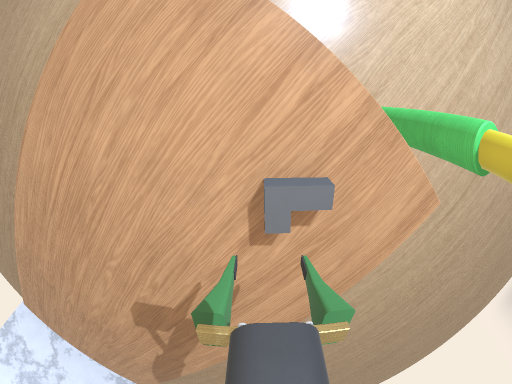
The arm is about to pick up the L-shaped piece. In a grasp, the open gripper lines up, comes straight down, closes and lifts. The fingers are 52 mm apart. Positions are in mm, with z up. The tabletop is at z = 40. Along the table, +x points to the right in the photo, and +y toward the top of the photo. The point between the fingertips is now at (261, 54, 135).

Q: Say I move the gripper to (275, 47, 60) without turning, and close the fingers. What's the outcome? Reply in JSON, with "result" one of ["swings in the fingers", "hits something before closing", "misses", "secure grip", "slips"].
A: {"result": "secure grip"}

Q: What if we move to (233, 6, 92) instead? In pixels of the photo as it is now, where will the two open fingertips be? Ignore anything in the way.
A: (217, 268) and (264, 269)

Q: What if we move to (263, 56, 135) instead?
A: (240, 258) and (303, 258)

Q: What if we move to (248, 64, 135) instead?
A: (220, 249) and (285, 250)

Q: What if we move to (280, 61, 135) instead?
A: (261, 253) and (324, 252)

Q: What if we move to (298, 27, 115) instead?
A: (279, 268) and (331, 266)

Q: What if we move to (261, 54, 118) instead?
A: (239, 247) and (297, 247)

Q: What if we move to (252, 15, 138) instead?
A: (229, 293) and (286, 294)

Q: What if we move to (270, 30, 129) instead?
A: (249, 276) and (306, 275)
